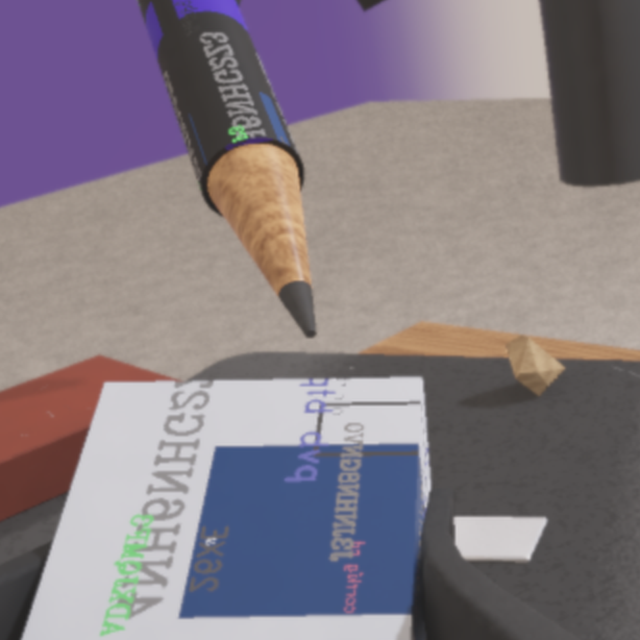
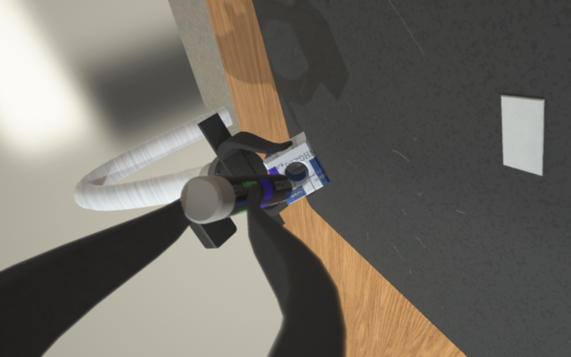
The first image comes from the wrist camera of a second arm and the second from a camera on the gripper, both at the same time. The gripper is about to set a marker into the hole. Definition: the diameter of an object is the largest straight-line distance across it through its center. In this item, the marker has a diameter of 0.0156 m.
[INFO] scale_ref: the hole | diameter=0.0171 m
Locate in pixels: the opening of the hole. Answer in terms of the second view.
(296, 174)
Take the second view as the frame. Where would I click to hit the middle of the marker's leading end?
(294, 185)
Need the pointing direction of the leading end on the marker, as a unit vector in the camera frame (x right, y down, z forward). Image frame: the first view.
[0.35, 0.77, -0.54]
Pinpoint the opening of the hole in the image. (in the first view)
(289, 468)
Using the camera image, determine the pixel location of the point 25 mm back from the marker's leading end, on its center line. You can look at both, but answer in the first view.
(265, 212)
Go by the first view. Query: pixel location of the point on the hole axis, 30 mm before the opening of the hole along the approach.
(313, 311)
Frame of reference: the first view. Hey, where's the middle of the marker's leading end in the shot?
(311, 334)
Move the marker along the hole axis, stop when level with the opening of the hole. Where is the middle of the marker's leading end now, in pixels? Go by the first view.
(293, 454)
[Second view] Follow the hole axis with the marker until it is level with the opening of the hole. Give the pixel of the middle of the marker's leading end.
(294, 176)
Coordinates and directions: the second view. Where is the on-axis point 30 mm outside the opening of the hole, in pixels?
(297, 186)
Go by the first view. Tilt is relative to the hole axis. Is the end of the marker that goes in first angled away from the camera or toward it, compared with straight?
away
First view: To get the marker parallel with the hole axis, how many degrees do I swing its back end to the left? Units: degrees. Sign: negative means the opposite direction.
-21.2
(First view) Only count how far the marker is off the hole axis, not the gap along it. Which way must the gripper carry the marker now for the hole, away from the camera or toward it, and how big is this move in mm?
Away from the camera, 2.6 mm.
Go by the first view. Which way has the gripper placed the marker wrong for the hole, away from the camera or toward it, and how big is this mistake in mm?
Toward the camera, 2.6 mm.
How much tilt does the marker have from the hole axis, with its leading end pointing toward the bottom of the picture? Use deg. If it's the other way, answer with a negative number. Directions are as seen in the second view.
13.0
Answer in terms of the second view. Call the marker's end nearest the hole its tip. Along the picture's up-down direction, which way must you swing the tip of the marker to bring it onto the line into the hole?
Upward
